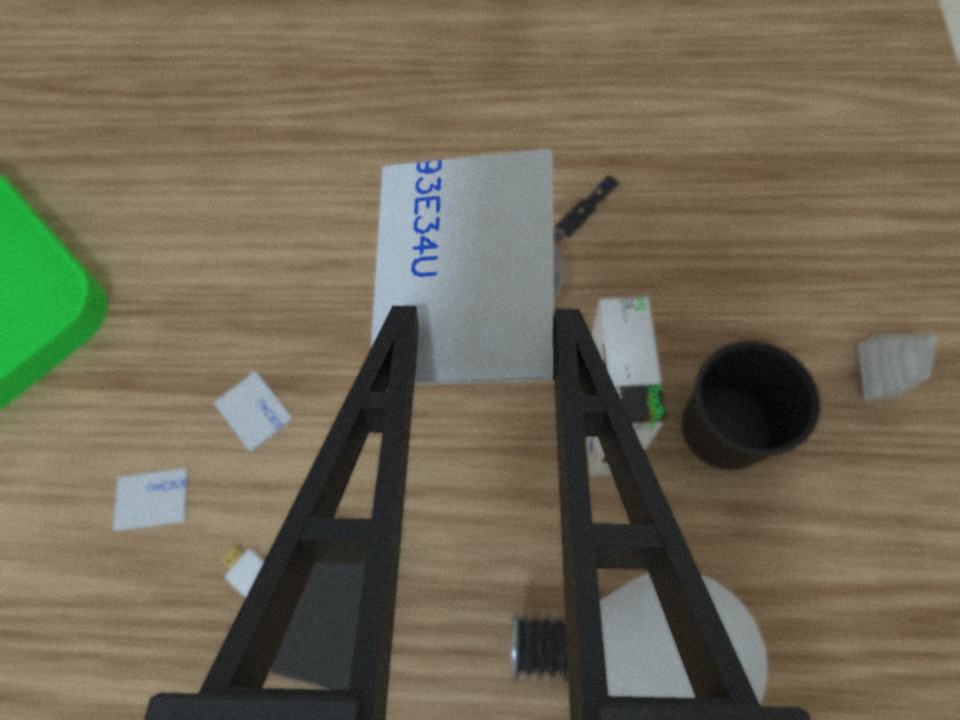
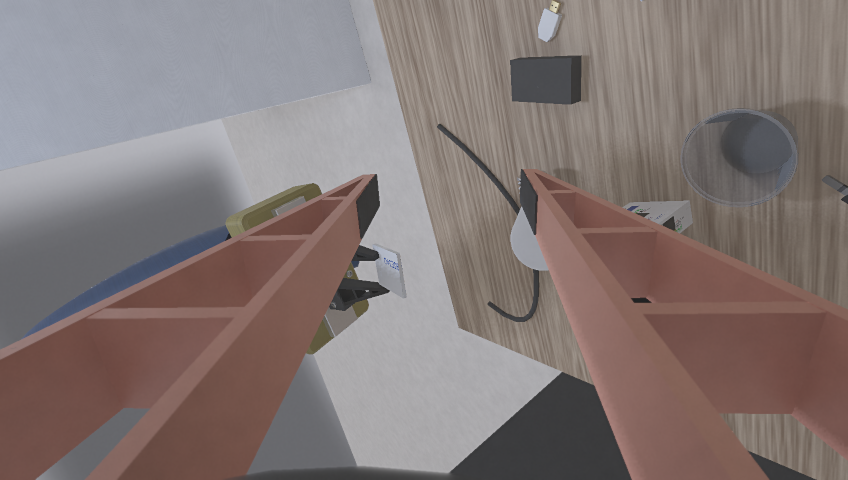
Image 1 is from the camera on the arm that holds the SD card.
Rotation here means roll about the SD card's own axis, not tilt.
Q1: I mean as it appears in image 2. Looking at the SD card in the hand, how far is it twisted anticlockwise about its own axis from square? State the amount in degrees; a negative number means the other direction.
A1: -12
